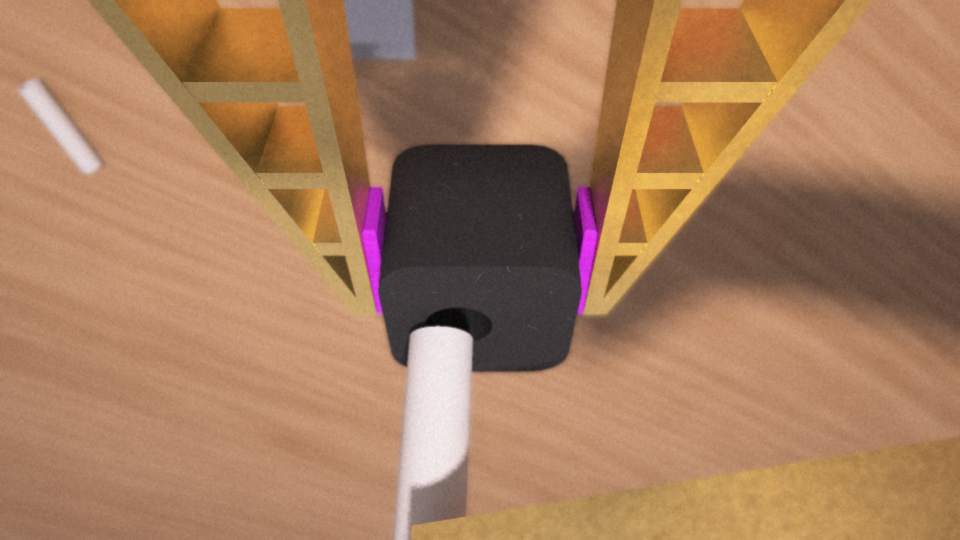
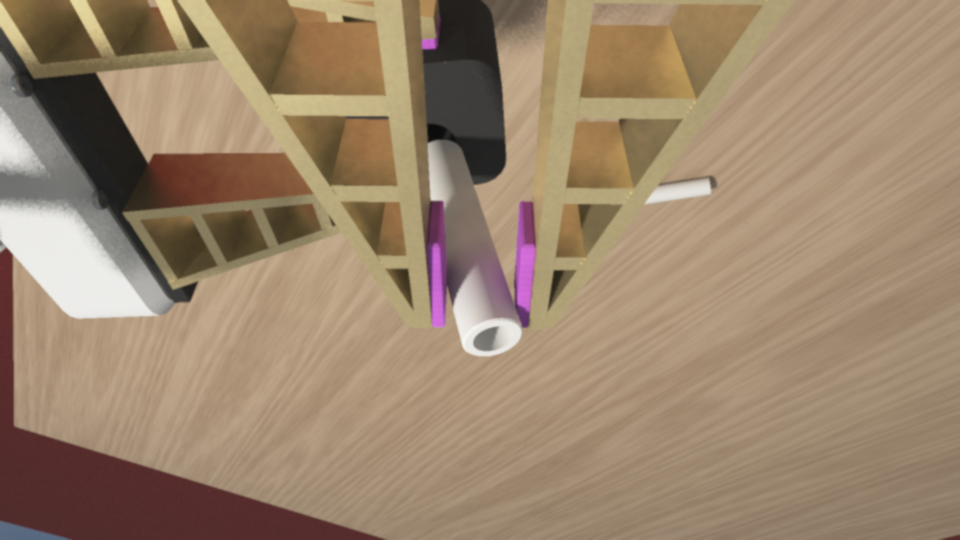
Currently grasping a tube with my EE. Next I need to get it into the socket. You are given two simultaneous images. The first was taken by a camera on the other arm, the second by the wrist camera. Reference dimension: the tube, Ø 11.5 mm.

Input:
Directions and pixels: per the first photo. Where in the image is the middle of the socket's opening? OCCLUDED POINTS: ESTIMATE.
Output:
(458, 326)
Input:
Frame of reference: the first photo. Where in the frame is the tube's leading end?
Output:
(441, 338)
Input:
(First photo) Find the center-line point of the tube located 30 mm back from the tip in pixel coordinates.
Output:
(431, 512)
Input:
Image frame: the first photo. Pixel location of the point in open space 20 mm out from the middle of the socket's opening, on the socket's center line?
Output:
(456, 430)
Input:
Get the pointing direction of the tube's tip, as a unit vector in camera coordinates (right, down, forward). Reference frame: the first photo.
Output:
[0.03, -0.89, 0.45]
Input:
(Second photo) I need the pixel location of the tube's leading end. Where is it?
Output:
(439, 159)
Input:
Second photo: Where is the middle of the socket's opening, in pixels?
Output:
(430, 145)
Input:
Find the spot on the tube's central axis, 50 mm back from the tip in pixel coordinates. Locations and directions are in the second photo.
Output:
(490, 329)
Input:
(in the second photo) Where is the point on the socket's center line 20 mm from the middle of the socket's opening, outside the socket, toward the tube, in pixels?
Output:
(430, 204)
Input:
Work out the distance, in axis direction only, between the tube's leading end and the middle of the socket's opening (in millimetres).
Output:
1.6 mm
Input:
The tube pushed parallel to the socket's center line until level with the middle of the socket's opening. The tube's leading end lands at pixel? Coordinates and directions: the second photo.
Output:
(439, 155)
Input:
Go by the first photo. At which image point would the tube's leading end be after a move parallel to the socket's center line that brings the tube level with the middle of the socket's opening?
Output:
(441, 331)
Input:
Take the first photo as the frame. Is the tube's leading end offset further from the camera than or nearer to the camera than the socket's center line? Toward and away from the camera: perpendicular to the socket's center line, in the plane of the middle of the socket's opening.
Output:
Further
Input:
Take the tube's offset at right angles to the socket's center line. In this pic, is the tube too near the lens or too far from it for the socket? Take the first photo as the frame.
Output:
Too far
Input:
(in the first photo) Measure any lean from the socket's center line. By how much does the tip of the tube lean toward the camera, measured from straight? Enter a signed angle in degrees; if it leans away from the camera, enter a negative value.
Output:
10°
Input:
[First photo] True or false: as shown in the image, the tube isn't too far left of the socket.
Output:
False
